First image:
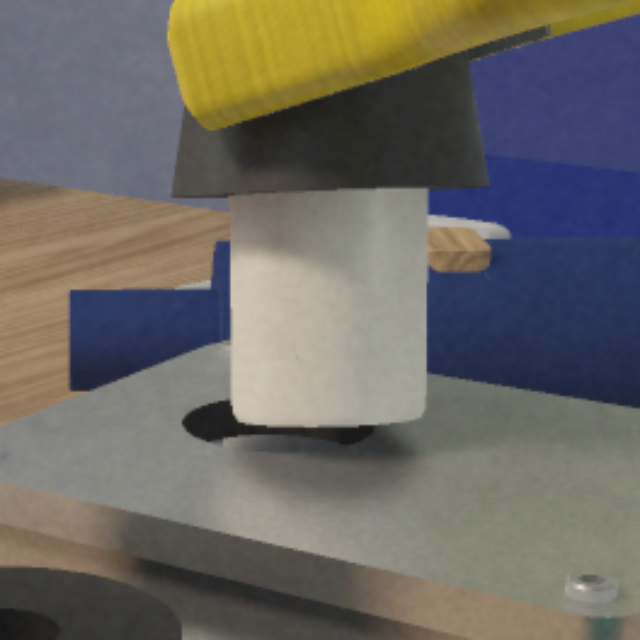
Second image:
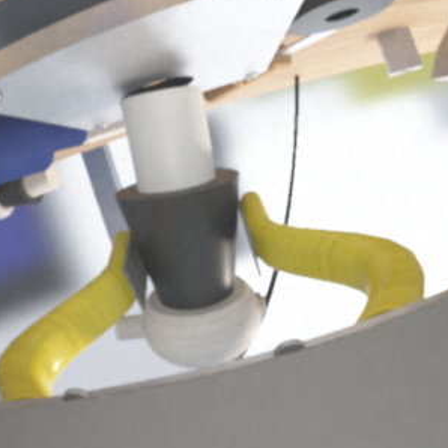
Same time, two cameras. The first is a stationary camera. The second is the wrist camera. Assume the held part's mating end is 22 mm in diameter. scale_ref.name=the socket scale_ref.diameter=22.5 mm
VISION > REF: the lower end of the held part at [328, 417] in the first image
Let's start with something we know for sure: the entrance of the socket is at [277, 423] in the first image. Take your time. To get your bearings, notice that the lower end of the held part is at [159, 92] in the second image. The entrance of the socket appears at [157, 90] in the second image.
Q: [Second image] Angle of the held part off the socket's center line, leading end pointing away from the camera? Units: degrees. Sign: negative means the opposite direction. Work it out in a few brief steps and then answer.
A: If it were straight, the held part would be seen about 79° from end-on
It's seen about 87° from end-on
Its tail end leans 87 - 79 = 8° farther from the camera, so its leading end points closer to the camera
=> -8
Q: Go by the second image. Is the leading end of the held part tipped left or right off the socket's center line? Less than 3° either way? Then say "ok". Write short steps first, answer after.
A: Leading end at [159, 92]
50 mm back along its center line: [191, 264]
If it were straight, that would be at [216, 266]
The difference has a component of 23.4 px left
At about 3.51 px/mm, that's 23.4 / 3.51 = 6.7 mm
Its tail end leans asin(6.7 / 50) = 8° that way, so its leading end points right
=> right
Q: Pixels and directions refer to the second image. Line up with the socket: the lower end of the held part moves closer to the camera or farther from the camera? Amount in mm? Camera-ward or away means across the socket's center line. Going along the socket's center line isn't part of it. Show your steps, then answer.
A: The second image: leading end at [159, 92], socket at [157, 90]
The first image: leading end at [328, 417], socket at [277, 423]
Let g be the gap along the axis, d the offset away from the second image's camera, and s the offset to the right in the second image
s ≈ 0.5 mm
In the second image it looks 0.7 mm out along the axis: 0.98 g + 0.2 d = 0.7
In the first image it looks 5.8 mm across the axis (right is positive): -0.82 d - 0.57 s = 5.8
Solving: g = 2.2 mm, d = -7.4 mm
=> farther, 7.4 mm
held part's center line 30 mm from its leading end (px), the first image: [328, 147]
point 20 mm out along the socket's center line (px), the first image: [284, 253]
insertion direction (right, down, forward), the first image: [0.01, 0.91, 0.42]
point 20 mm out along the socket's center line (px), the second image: [178, 155]
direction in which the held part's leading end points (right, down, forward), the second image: [-0.18, -0.95, -0.26]
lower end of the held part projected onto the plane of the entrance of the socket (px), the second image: [157, 84]
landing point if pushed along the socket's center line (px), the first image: [327, 436]
